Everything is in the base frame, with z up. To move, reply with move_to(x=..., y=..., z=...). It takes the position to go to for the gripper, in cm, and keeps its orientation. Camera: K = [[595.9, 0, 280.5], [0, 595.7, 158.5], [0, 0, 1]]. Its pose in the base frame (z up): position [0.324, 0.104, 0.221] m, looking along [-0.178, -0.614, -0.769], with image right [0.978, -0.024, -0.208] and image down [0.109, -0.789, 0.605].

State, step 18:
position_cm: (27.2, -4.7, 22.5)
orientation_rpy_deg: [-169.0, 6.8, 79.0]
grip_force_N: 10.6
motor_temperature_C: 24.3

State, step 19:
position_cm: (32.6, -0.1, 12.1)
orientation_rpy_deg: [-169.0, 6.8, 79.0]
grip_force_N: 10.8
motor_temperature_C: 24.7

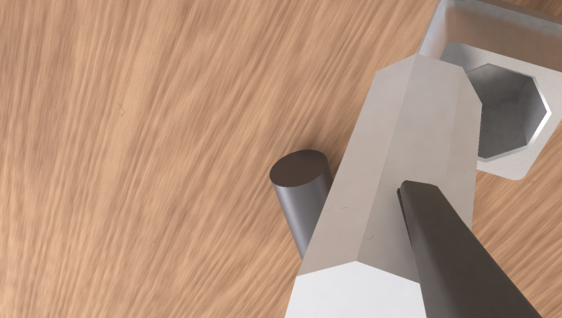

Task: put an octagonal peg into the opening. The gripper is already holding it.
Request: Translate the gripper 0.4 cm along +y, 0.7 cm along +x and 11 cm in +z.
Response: move_to(x=33.3, y=0.3, z=23.1)
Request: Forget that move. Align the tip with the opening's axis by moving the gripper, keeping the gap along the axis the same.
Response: move_to(x=34.9, y=-1.0, z=12.1)
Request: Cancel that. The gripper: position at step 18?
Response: (27.2, -4.7, 22.5)
